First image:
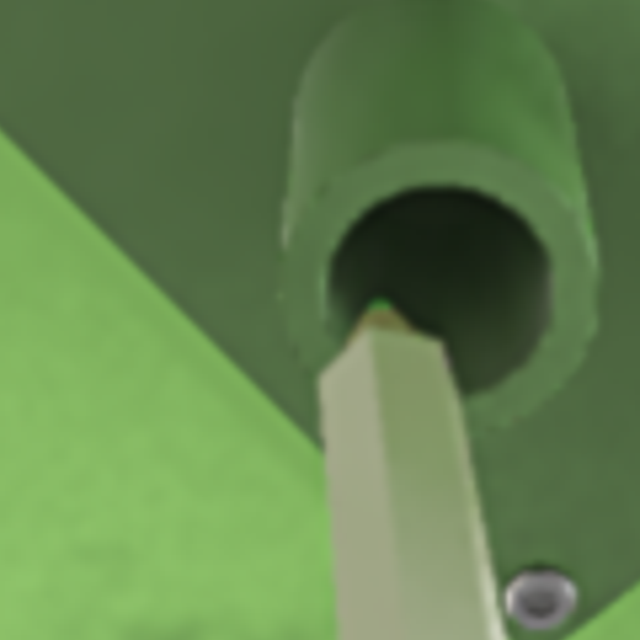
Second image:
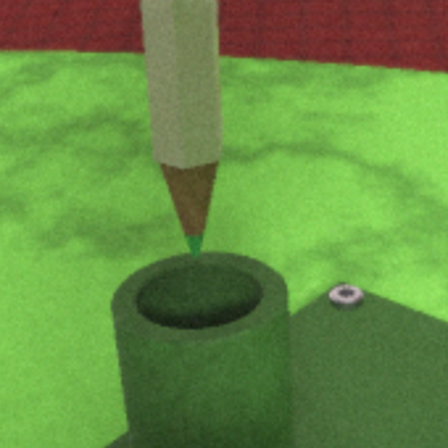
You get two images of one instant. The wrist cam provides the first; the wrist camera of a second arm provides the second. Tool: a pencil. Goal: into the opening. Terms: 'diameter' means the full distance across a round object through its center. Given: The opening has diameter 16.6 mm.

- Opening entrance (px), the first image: (440,294)
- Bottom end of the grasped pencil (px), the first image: (378,307)
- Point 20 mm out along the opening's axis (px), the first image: (444,404)
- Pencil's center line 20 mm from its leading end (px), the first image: (393,416)
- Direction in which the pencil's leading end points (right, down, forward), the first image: [-0.12, -0.44, 0.89]
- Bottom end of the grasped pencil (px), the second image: (195,255)
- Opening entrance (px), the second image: (199,293)
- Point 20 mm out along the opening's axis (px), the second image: (187,156)
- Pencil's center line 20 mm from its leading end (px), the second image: (186,121)
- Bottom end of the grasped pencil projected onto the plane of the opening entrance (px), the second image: (197,276)
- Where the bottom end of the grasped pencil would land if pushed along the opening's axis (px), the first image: (379,291)
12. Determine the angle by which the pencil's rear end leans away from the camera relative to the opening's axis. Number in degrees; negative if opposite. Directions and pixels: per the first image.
-1
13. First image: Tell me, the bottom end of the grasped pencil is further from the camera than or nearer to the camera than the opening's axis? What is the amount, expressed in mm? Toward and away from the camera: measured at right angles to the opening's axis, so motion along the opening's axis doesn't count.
0.3 mm nearer
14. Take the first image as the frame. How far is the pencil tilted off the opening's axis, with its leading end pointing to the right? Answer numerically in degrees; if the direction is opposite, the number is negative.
-3
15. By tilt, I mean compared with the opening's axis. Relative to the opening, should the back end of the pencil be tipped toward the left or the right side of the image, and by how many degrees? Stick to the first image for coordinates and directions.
Toward the left side, 3 degrees
